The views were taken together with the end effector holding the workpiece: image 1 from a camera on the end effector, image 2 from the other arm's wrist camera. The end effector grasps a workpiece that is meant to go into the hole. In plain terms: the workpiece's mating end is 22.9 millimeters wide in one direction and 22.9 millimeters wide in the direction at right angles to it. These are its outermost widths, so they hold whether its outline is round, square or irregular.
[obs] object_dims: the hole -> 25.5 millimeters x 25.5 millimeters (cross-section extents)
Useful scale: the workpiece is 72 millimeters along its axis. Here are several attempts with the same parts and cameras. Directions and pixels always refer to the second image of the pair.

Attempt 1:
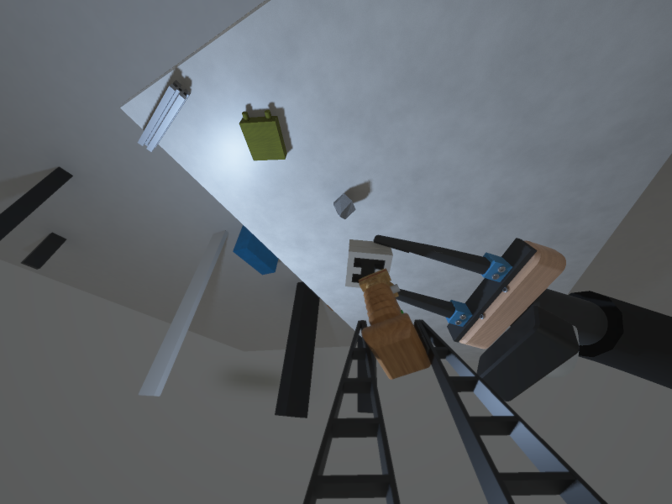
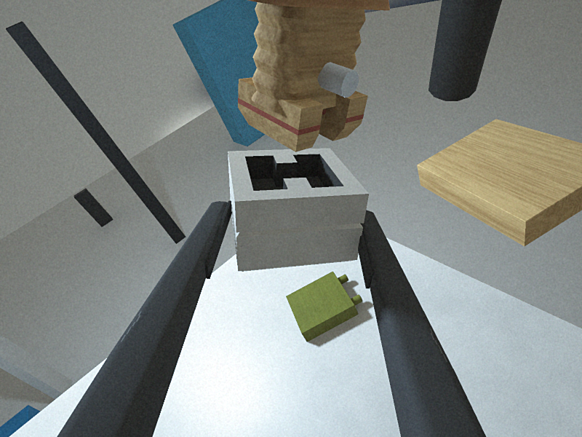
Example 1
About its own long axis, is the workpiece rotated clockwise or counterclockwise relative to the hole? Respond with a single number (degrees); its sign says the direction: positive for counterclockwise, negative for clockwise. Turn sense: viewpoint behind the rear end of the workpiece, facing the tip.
30.4
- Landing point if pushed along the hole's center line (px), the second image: (295, 179)

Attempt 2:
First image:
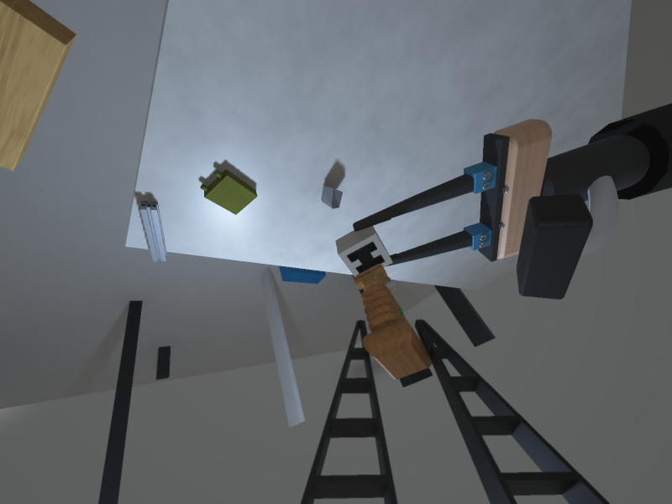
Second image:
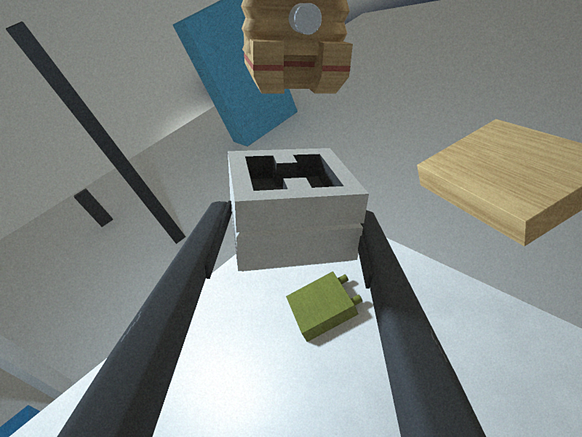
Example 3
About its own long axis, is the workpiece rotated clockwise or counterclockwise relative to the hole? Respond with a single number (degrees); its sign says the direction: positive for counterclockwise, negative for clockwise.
0.0
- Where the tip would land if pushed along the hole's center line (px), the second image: (288, 170)

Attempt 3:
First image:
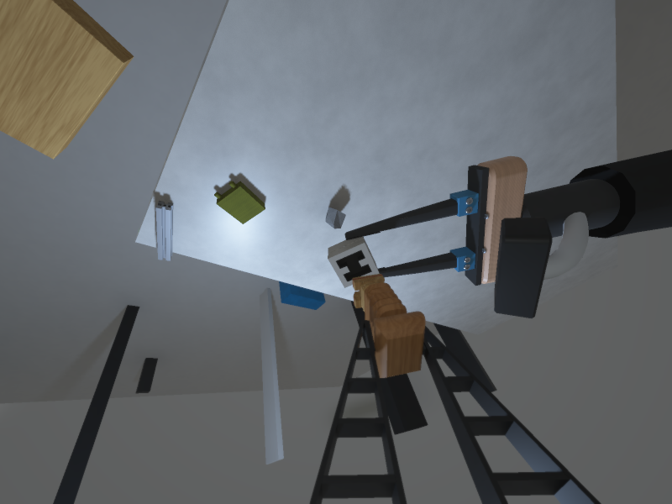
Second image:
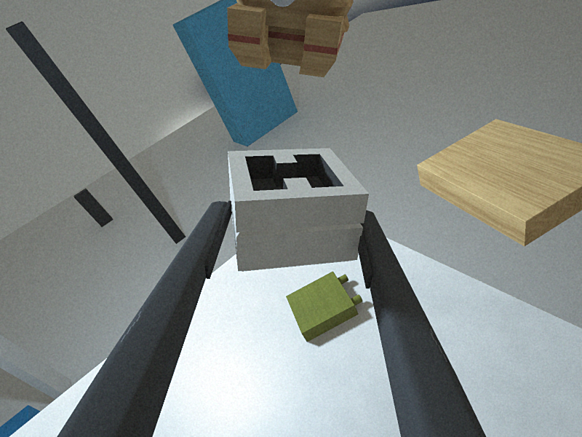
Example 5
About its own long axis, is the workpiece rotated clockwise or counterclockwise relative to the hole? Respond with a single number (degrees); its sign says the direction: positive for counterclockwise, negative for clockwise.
-22.0
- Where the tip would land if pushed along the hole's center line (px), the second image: (285, 178)

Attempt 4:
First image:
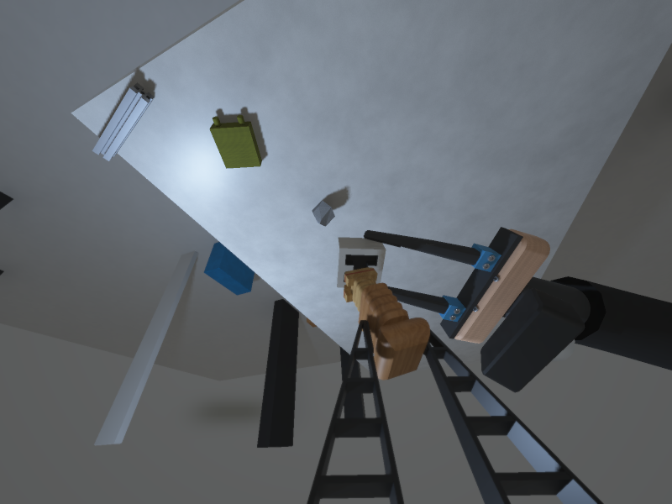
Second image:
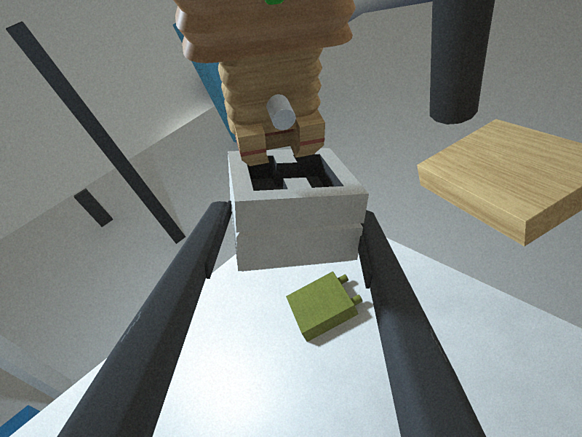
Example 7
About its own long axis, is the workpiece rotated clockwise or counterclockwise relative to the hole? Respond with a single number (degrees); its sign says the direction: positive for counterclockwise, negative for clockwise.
3.2
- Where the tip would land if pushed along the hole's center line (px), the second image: (274, 165)

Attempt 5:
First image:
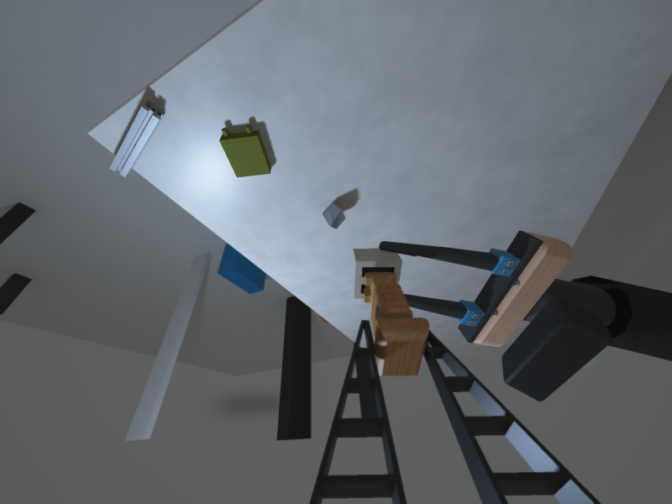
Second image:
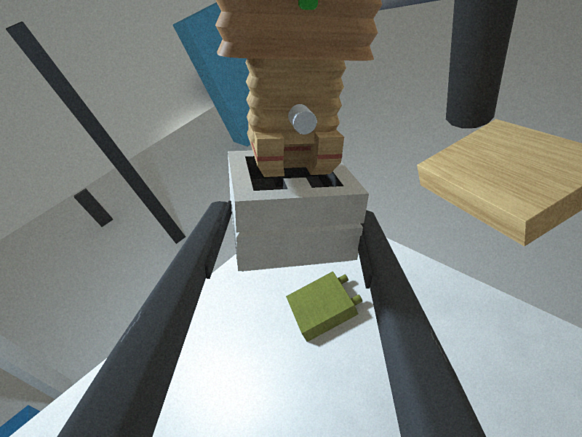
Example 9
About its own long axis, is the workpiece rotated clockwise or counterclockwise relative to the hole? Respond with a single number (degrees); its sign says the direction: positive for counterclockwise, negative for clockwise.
0.0
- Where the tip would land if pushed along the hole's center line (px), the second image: (290, 170)

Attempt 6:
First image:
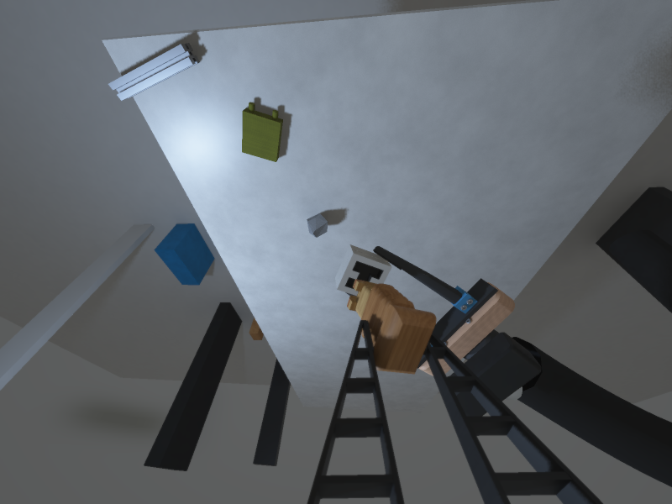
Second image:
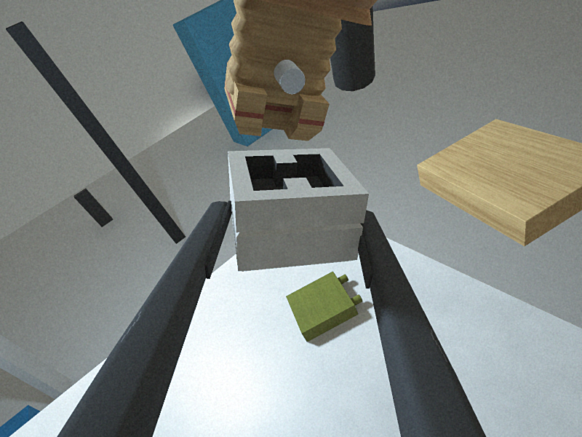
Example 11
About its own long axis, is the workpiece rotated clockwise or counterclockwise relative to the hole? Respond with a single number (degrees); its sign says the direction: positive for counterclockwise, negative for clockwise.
3.8
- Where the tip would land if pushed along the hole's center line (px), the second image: (267, 169)
